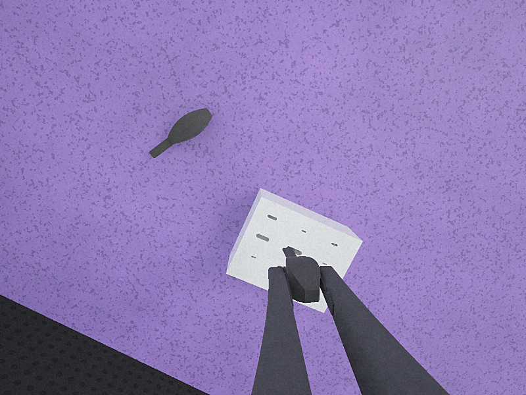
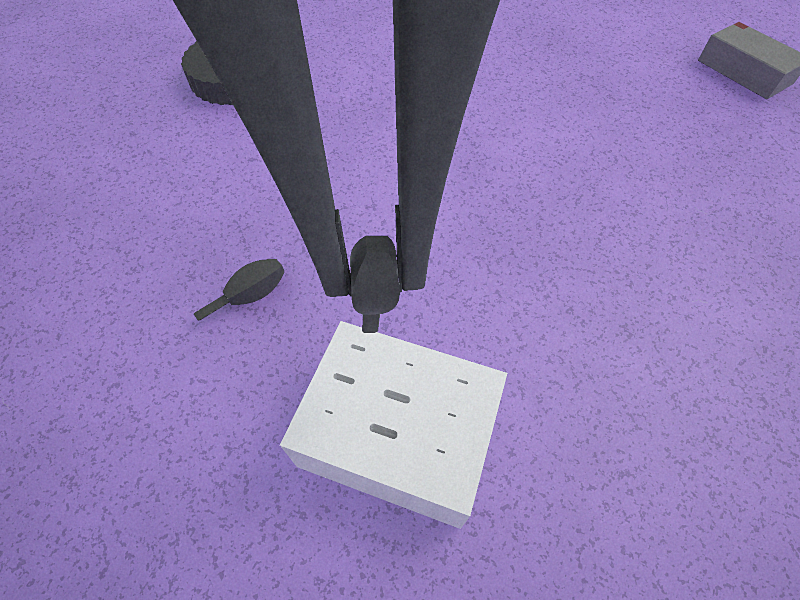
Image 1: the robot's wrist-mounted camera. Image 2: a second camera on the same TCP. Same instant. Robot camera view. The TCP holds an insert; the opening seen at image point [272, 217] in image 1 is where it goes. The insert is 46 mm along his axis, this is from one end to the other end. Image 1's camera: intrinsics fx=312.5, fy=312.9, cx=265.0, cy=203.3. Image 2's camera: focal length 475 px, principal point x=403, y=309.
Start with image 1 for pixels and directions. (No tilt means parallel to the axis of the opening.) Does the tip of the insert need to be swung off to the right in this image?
Yes.

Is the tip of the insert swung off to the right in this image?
No.

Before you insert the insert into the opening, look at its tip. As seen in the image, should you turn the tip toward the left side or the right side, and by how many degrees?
The right side, 5.0 degrees

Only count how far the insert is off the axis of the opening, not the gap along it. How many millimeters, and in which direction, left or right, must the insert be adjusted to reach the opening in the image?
4 mm, left

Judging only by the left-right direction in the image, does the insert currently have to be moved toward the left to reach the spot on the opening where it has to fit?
Yes

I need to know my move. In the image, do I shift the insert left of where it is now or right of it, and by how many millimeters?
Left of it, 4 mm

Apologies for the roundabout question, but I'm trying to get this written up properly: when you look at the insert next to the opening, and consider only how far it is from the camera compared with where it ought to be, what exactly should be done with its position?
Move it closer to the camera

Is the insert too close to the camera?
No.

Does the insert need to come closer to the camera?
Yes.

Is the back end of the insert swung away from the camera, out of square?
Yes

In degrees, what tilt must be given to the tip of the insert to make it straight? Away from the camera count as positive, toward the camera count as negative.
+3.2°

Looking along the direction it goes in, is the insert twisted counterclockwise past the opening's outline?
Yes.

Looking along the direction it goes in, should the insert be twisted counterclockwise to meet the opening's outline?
No.

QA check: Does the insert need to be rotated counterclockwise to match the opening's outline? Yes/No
No
